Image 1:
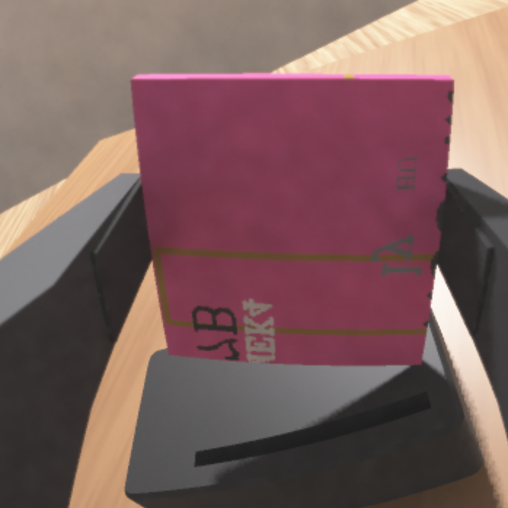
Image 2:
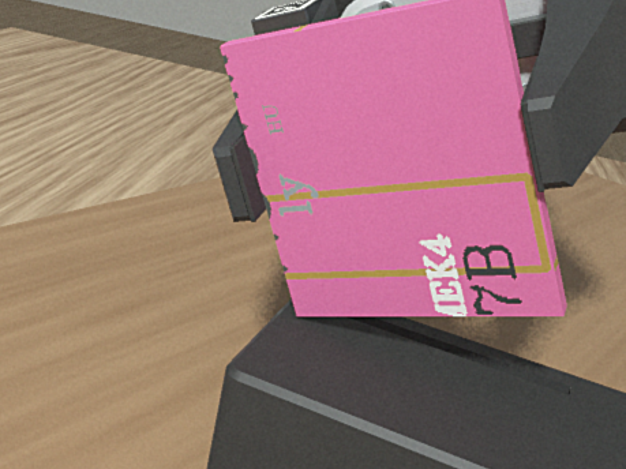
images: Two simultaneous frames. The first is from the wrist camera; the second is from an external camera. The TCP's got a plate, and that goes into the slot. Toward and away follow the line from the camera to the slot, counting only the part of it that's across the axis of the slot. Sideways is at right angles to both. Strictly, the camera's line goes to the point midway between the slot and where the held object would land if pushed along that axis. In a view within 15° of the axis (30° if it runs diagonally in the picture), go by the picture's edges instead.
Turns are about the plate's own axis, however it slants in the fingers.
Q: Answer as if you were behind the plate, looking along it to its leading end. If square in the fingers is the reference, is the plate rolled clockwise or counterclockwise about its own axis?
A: Clockwise
